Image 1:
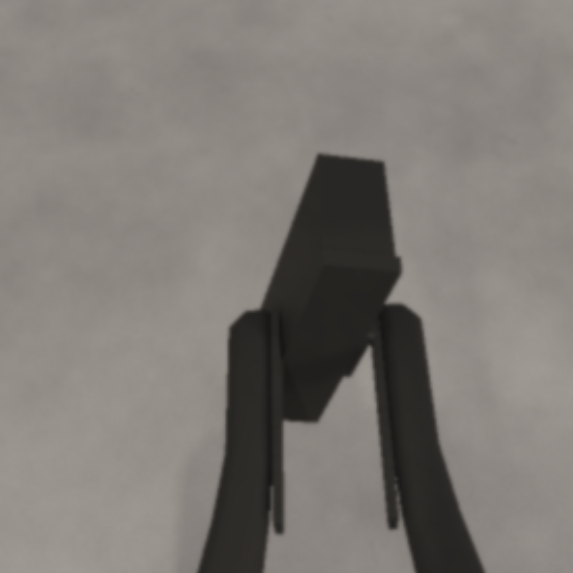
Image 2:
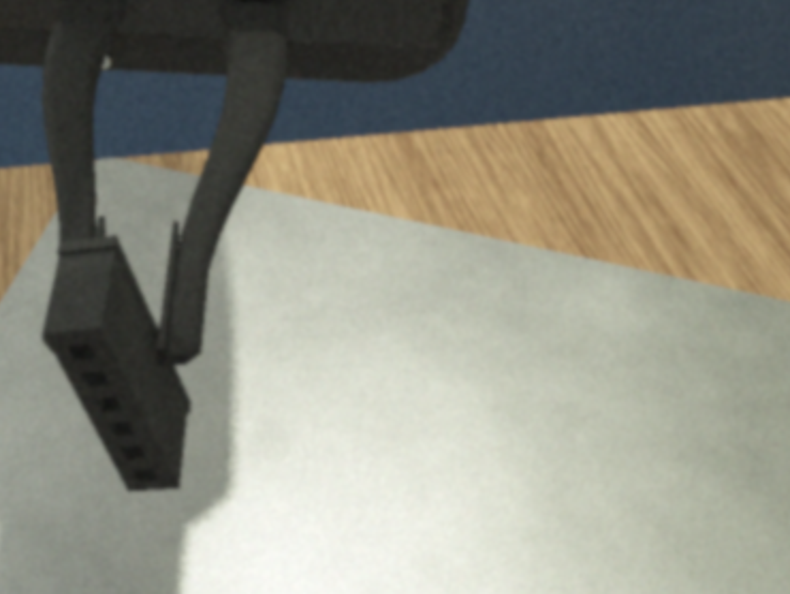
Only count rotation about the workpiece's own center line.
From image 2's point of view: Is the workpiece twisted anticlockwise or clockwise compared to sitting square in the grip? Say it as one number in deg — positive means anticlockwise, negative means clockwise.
15

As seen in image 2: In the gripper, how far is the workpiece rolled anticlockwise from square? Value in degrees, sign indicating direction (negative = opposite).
15
